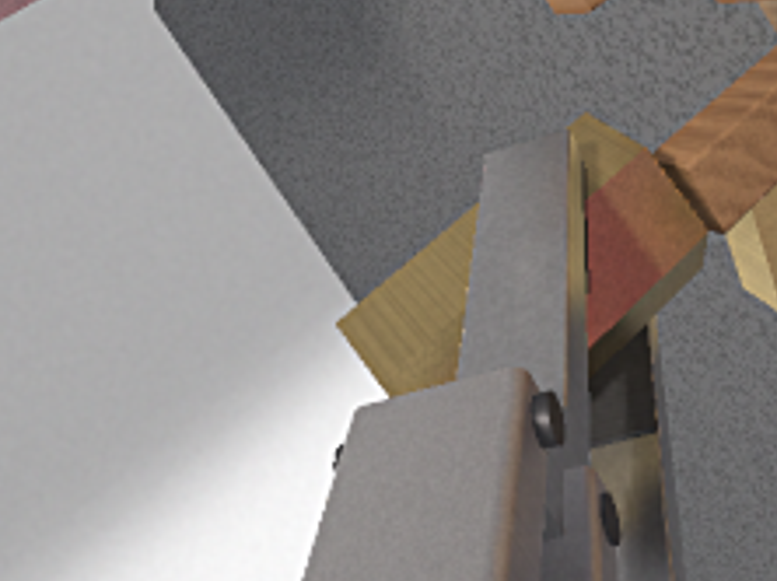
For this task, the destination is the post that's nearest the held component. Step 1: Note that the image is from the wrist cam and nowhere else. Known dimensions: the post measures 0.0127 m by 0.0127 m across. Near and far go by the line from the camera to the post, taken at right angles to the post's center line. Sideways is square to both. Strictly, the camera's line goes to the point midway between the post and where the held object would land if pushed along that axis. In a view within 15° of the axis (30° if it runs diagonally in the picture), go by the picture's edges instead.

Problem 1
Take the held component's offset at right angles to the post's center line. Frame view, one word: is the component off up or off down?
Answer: up
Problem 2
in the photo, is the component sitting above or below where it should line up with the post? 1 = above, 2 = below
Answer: 1
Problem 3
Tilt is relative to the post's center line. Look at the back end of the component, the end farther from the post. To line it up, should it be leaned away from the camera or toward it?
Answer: Toward it
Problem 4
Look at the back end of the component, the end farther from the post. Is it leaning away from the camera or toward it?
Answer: Away
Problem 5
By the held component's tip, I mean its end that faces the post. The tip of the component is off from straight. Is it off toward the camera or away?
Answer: toward
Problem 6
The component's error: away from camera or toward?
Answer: Away from the camera.
